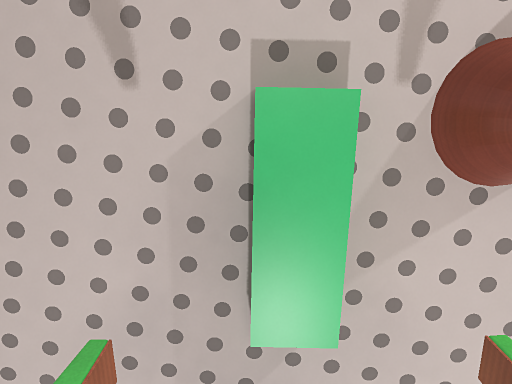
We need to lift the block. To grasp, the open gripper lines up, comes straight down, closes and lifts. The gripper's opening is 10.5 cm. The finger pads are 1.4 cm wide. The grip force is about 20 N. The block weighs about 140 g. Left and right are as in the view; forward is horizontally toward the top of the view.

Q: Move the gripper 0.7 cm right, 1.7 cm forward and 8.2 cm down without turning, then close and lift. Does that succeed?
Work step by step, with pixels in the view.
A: Open fingertips: [189, 215] and [401, 212]
Their height above the table: 1.9 cm
Way in: clear.
The fingers overlap it by 0.7 cm from their tips.
Width at the pads: 4.5 cm
Once gripped, the pads press on it head-on.
Weight: about 140 g
Center of mass: [297, 221], 0.6 cm horizontally from the middle of where it's gripped
The pads can hold that.
Answer: Yes

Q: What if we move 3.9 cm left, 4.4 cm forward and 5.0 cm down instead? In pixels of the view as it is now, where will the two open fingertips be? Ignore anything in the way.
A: [54, 175] and [322, 171]

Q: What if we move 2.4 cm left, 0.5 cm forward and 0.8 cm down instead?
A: [45, 328] and [390, 325]

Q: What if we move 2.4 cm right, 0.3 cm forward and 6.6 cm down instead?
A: [219, 254] and [447, 251]

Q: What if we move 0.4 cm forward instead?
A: [113, 348] and [483, 344]
